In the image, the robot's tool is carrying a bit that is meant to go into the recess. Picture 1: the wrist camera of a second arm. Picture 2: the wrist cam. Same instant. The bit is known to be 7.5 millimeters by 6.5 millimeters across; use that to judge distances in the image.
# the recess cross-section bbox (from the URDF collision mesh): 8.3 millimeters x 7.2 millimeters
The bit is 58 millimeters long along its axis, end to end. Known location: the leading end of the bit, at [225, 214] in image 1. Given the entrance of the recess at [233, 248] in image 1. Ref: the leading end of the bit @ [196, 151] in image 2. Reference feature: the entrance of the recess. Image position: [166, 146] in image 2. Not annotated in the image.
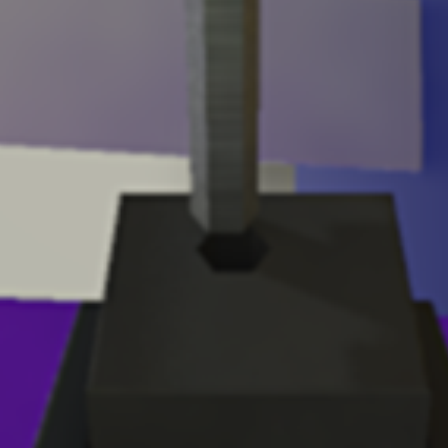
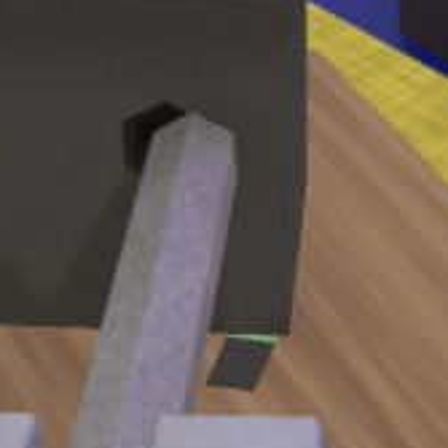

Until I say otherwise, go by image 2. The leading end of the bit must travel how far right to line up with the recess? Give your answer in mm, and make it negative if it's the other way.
-2.4

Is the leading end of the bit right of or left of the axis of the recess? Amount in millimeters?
Right, 2.4 mm

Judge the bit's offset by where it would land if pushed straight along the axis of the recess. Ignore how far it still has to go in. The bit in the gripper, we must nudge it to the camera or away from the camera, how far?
Away from the camera, 1.6 mm.

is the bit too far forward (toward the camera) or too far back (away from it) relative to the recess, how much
too far forward, 1.6 mm

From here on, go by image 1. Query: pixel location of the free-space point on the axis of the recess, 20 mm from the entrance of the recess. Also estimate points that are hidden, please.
[232, 96]

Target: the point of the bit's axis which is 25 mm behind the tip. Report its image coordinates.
[222, 19]

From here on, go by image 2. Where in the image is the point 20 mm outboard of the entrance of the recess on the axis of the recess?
[133, 278]

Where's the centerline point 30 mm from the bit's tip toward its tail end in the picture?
[147, 368]

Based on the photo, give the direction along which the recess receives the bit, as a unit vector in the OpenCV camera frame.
[0.01, -0.63, 0.78]

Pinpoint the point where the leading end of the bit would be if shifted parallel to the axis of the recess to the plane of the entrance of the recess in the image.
[199, 137]

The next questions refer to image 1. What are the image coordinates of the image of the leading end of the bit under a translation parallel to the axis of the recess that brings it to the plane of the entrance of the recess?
[225, 231]
